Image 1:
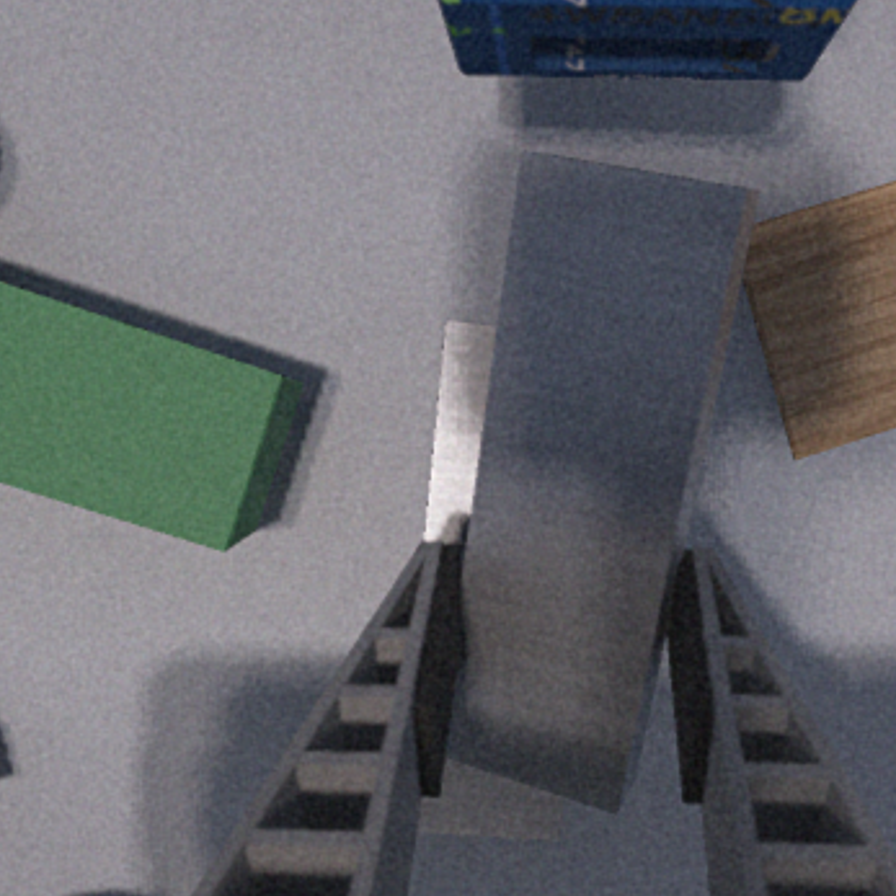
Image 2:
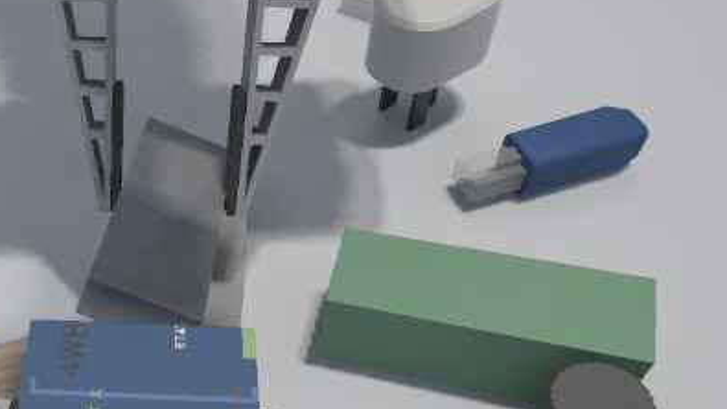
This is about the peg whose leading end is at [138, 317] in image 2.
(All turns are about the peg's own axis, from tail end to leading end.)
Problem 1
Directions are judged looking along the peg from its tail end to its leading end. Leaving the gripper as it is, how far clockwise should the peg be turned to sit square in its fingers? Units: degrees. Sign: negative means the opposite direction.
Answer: +18
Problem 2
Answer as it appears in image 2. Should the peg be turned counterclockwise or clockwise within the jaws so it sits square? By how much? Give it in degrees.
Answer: 18 degrees counterclockwise
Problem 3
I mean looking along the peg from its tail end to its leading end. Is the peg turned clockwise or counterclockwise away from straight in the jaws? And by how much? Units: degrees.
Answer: 18 degrees counterclockwise
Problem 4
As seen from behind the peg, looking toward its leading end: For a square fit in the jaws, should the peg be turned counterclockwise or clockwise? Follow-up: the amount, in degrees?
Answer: 18 degrees clockwise
